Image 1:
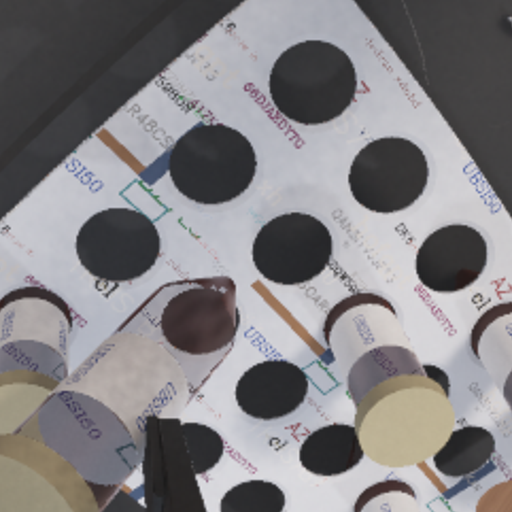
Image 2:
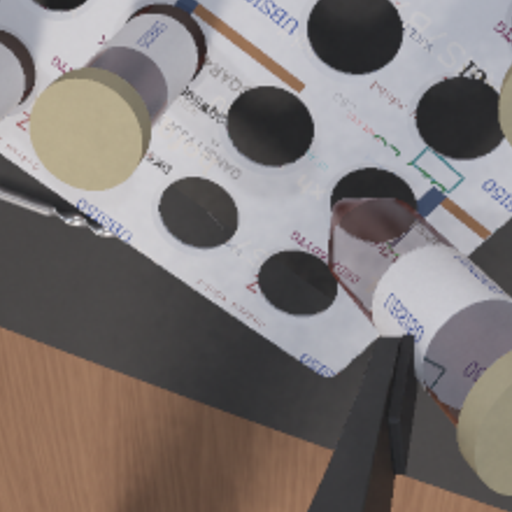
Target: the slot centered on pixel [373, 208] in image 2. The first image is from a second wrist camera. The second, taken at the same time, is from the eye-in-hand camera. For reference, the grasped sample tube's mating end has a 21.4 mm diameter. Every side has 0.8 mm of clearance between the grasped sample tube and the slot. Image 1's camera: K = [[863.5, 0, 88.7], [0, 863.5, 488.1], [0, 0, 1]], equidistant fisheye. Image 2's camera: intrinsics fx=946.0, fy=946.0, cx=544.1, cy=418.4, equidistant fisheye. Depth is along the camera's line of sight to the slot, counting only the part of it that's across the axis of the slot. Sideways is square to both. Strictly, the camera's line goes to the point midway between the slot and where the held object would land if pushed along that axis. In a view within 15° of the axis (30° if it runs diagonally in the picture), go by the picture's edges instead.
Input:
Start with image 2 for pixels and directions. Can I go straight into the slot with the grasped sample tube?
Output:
Not yet. Tilt the grasped sample tube's rear end 28° left and 15° to the far side, pivoting on its tip. Move the grasped sample tube 6.7 mm right and 16.8 mm to the far side. Then guide it straight in.
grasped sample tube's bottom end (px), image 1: (225, 285)
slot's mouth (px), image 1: (213, 166)
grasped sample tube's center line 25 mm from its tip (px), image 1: (179, 336)
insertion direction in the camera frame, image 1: [0.00, -0.67, 0.74]
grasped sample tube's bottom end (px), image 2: (342, 210)
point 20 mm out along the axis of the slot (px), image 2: (361, 250)
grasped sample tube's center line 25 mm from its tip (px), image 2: (387, 258)
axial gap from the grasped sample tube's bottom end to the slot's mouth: 31.5 mm
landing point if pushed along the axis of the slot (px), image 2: (364, 145)
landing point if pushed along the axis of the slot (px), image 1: (209, 229)
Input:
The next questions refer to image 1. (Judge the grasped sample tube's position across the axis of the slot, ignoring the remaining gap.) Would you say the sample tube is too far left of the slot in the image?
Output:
Yes
